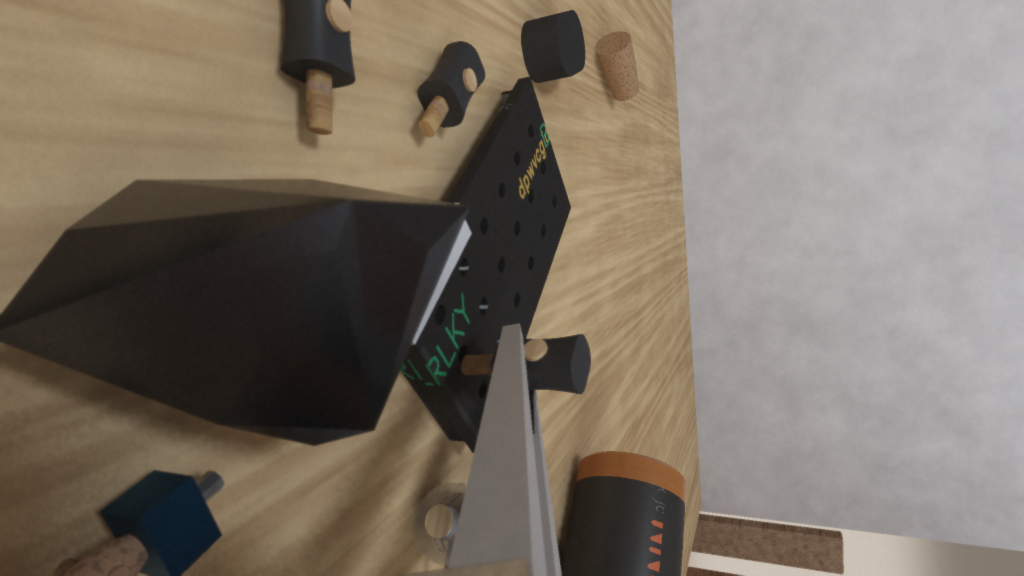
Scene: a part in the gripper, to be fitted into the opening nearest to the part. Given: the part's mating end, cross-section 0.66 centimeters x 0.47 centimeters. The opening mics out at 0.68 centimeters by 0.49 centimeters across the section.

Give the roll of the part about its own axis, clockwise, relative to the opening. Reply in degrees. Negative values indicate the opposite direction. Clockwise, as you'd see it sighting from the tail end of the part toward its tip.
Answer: 1

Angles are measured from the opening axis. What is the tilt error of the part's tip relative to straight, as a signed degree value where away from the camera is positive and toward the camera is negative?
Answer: +2°

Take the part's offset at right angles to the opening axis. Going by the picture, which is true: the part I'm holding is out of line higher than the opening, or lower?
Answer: lower

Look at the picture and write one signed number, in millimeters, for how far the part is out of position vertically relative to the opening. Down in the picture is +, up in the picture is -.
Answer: +3.2 mm

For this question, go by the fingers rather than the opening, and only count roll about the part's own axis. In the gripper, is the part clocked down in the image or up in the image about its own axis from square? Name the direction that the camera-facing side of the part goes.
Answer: down

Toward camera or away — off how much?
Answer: 1.4 mm away from the camera.

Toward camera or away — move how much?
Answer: 1.4 mm toward the camera.

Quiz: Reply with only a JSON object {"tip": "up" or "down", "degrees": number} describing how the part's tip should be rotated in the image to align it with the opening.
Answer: {"tip": "up", "degrees": 2}

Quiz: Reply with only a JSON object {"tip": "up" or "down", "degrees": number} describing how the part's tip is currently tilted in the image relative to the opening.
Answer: {"tip": "down", "degrees": 2}
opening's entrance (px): (463, 354)
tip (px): (465, 364)
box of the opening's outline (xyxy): [458, 344, 467, 364]
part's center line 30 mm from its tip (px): (551, 363)
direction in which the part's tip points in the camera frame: [-0.89, 0.07, 0.45]

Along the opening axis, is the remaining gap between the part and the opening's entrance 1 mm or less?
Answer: yes
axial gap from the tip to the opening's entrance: 0.3 mm
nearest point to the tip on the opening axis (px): (463, 354)
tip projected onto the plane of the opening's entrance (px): (464, 364)
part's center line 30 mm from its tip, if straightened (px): (552, 366)
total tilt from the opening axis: 3 degrees
